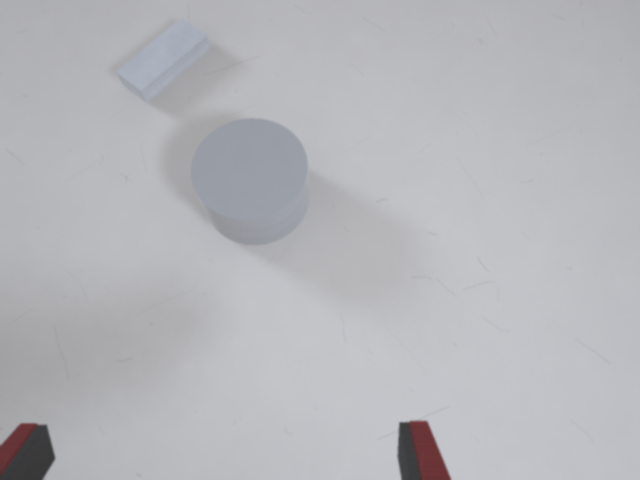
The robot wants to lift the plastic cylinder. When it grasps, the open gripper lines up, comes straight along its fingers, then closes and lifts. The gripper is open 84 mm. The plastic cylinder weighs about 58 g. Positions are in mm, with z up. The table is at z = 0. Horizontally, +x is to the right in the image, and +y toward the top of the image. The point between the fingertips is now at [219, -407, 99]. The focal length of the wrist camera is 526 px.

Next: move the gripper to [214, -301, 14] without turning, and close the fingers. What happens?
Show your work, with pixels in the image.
Open fingertips: [171, 206] and [350, 205]
Their height above the table: 14 mm
Way in: clear.
The fingers overlap it by 20 mm from their tips.
Width at the pads: 48 mm
Once gripped, the pads press on it about 25° from head-on.
Weight: about 58 g
Center of mass: [253, 182]
The pads can hold that.
Answer: It's held firmly, and lifts cleanly.

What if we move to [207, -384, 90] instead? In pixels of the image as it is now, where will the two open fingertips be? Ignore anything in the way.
[40, 351] and [344, 348]
